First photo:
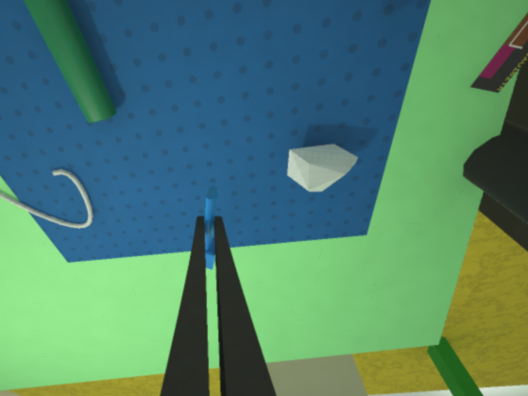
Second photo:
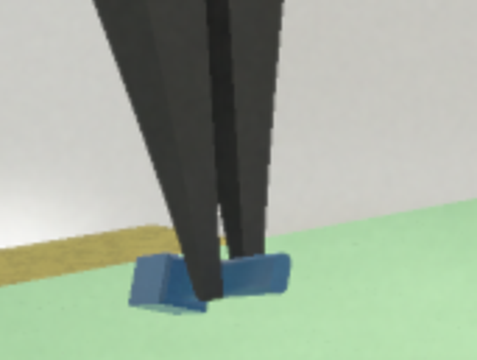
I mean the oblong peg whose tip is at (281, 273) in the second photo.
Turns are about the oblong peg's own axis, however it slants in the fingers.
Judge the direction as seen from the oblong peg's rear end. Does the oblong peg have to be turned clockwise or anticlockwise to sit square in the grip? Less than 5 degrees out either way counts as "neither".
clockwise
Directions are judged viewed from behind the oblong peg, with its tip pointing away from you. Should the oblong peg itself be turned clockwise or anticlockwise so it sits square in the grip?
clockwise
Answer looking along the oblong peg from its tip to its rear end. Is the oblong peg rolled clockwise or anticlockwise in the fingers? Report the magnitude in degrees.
clockwise, 19 degrees
